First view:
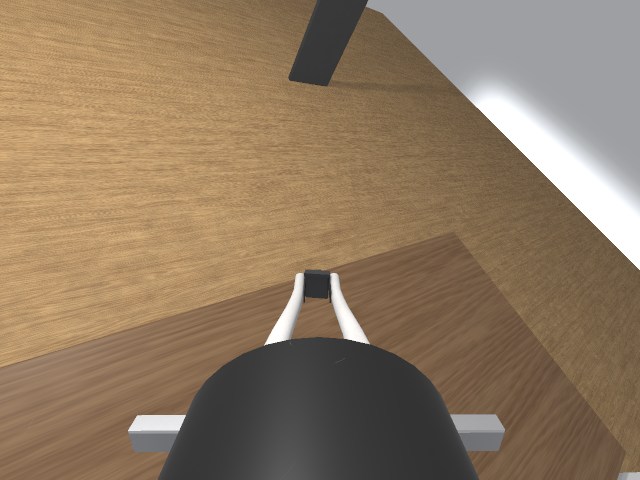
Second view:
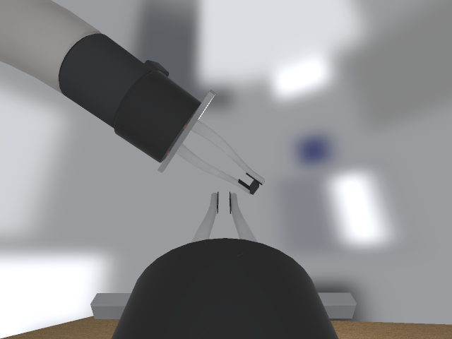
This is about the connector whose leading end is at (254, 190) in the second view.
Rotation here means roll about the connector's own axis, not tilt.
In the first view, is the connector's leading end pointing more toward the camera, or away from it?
away

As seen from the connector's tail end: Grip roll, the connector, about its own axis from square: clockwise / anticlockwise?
clockwise

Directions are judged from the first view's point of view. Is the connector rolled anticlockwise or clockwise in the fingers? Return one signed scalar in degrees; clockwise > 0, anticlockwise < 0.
8

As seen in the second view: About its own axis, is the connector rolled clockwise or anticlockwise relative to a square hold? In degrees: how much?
anticlockwise, 8°
